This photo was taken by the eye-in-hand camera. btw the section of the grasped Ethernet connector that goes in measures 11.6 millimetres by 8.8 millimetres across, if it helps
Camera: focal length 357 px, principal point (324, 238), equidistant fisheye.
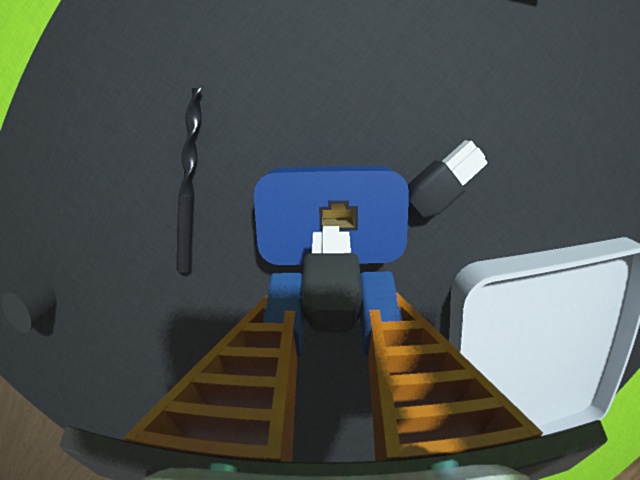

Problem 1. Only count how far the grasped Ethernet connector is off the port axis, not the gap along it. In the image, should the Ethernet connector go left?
No
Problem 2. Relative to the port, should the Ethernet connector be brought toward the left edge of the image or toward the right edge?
It should be brought toward the right edge.
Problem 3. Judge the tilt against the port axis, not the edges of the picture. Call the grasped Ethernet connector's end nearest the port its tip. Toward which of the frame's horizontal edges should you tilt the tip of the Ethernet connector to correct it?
Toward the bottom edge
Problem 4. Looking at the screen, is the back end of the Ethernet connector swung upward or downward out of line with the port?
downward
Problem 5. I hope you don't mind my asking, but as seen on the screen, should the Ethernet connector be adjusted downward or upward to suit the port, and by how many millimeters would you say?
Upward, 4 mm
